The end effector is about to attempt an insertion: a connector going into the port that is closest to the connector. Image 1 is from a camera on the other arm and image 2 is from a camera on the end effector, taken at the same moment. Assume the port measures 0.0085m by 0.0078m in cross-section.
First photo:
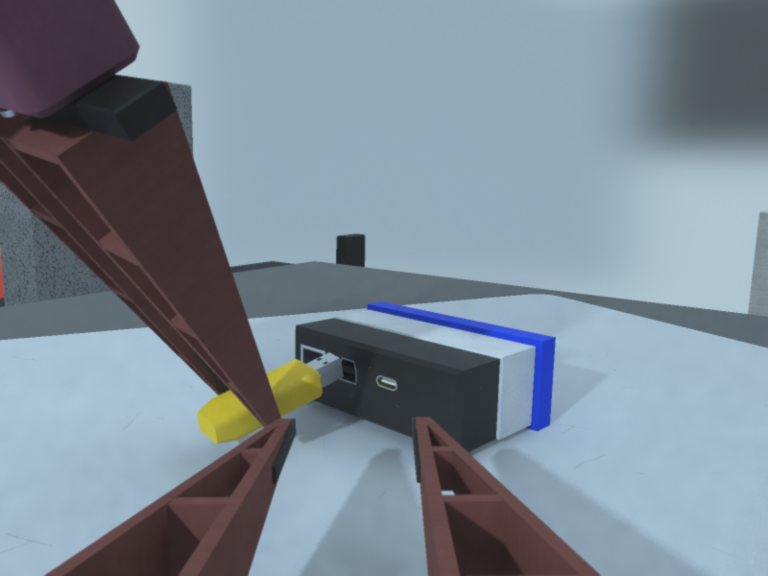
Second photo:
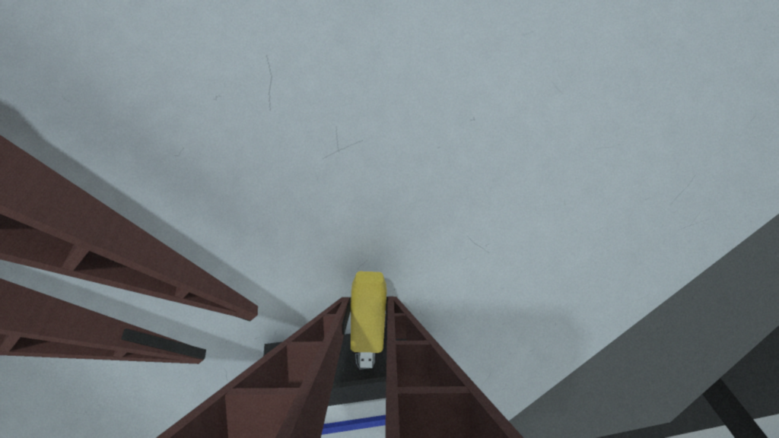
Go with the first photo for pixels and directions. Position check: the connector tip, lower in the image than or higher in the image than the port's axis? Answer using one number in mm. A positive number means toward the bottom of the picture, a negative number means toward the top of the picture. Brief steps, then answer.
Leading end at [335, 363], port at [347, 370]
Gap along the axis ≈ 5.7 mm
Pushed straight in, it lands at [347, 360]
Its miss has a component of 9.5 px toward the top of the picture
Scale that way ≈ 2.77 px/mm
Offset = 9.5 / 2.77 = 3.4 mm
Answer: -3.4
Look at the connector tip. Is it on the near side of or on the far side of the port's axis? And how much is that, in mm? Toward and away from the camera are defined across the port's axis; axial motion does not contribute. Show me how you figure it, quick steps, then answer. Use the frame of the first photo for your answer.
The first photo: leading end at [335, 363], port at [347, 370]
The second photo: leading end at [366, 361], port at [365, 360]
Let g be the gap along the axis, d the offset away from the first photo's camera, and s the offset downward in the first photo
s ≈ -3.4 mm
In the first photo it looks 3.5 mm out along the axis: 0.76 g + 0.65 d + 0.01 s = 3.5
In the second photo it looks 0.5 mm across the axis (right is positive): 0.9 d - 0.44 s = 0.5
Solving: g = 5.6 mm, d = -1.1 mm
Answer: 1.1 mm to the near side
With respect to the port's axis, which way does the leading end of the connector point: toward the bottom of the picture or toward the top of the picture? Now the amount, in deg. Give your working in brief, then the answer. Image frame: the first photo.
Leading end at [335, 363]
50 mm back along its center line: [211, 425]
If it were straight, that would be at [213, 395]
The difference has a component of 29.0 px toward the bottom of the picture
At about 3.27 px/mm, that's 29.0 / 3.27 = 8.9 mm
Its back end leans asin(8.9 / 50) = 10° that way, so its leading end points toward the top of the picture
Answer: 10° up
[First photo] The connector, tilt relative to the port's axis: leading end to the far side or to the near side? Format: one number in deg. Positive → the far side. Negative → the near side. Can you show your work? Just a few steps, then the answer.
If it were straight, the connector would be seen about 50° from end-on
It's seen about 59° from end-on
Its back end leans 59 - 50 = 9° to the far side, so its leading end points to the near side
Answer: -9
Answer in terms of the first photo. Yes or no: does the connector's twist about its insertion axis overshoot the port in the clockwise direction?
Yes
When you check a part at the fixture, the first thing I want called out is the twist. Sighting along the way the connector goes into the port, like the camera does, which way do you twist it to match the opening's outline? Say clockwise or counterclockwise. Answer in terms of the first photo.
counterclockwise
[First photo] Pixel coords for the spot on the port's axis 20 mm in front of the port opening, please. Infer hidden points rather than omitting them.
[304, 382]
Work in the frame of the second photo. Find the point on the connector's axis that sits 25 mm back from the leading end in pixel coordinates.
[367, 324]
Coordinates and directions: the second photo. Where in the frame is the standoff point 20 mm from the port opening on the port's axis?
[364, 339]
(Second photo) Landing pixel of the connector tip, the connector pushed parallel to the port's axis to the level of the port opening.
[366, 367]
